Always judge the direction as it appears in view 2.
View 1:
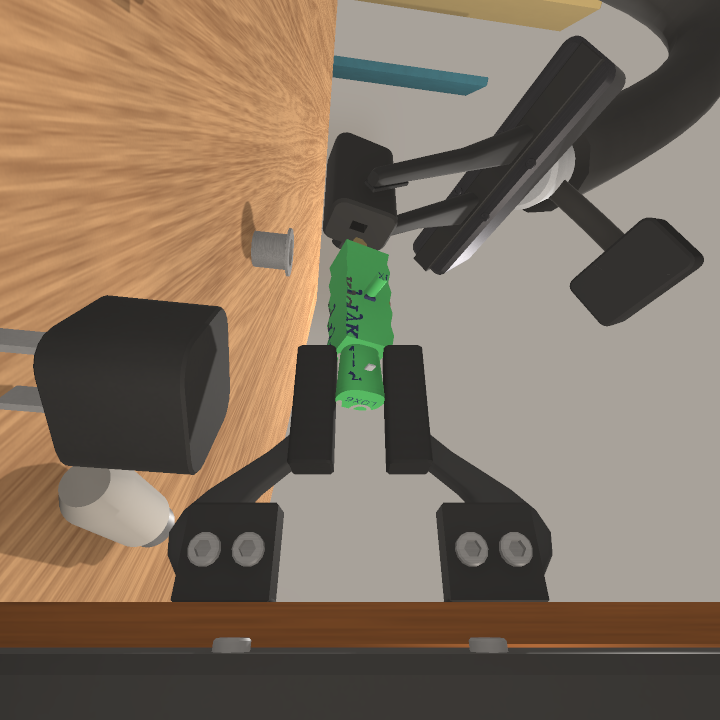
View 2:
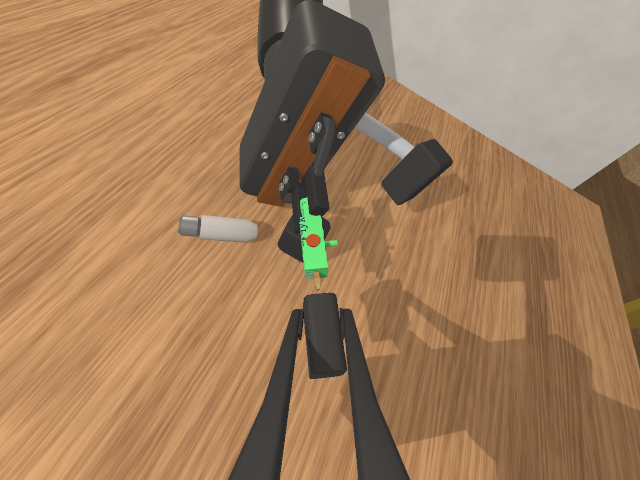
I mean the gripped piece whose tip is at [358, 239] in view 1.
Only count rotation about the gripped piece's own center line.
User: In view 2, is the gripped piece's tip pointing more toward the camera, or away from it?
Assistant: Toward
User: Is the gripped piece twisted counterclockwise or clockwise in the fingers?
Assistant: Counterclockwise
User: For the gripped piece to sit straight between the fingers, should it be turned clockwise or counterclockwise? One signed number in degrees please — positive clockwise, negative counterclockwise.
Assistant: +26
